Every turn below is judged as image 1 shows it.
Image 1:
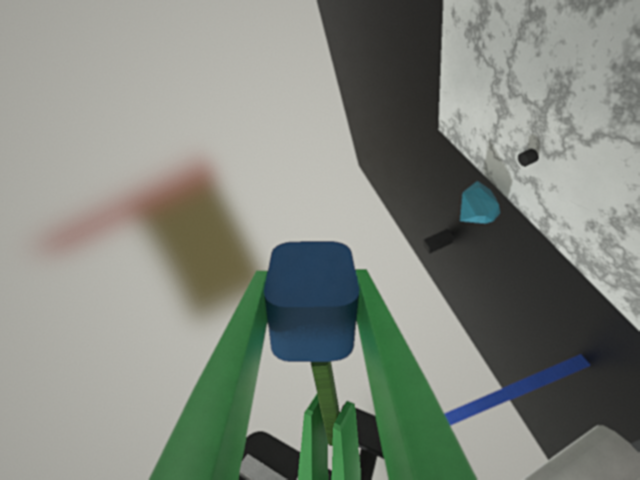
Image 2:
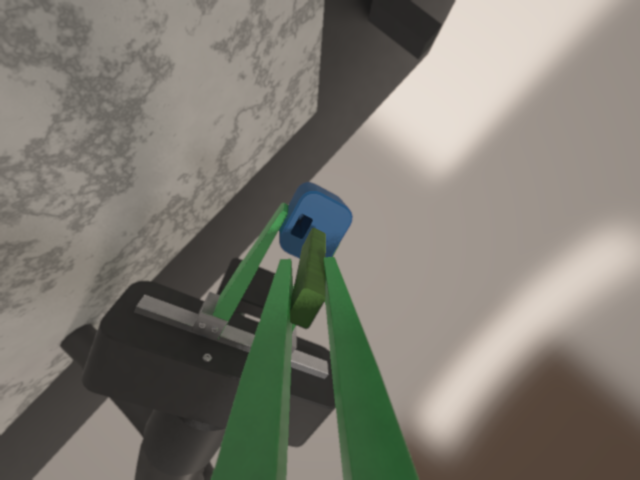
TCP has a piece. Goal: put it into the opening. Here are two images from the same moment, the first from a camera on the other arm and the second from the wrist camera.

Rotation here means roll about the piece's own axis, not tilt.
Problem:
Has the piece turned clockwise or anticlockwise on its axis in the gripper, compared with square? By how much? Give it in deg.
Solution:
28.0° anticlockwise
